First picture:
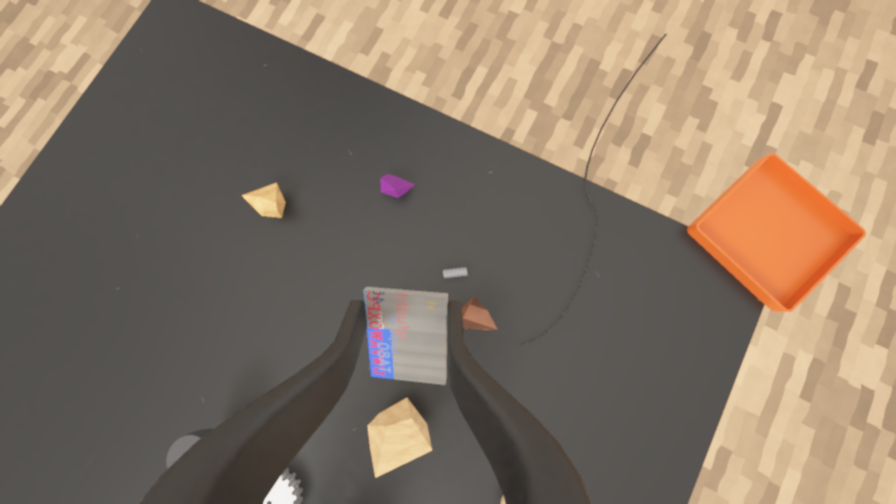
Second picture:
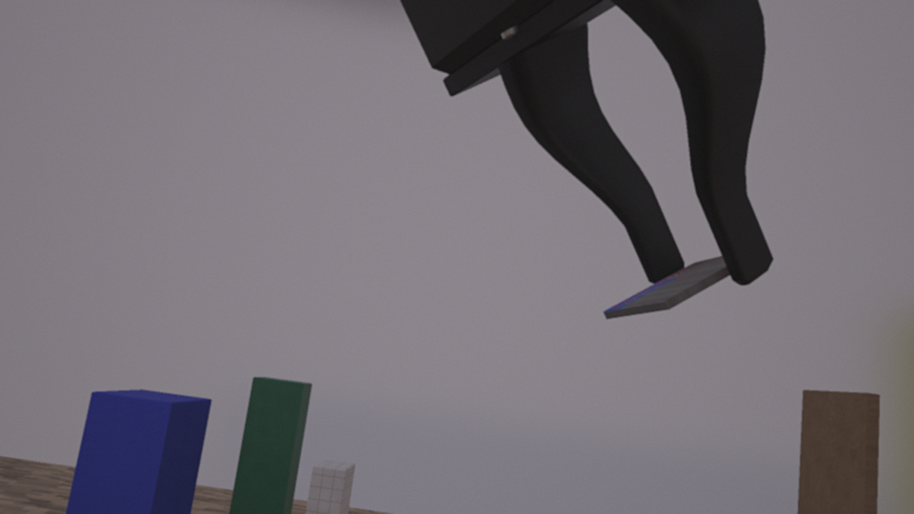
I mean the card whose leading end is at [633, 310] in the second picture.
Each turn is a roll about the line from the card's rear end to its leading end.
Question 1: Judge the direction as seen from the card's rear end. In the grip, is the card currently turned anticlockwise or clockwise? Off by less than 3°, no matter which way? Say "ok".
clockwise

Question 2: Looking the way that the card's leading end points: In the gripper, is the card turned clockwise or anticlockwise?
clockwise

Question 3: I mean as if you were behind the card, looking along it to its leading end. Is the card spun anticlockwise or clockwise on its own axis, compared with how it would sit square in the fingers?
clockwise

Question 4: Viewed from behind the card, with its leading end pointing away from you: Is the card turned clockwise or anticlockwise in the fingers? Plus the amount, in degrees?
8° clockwise
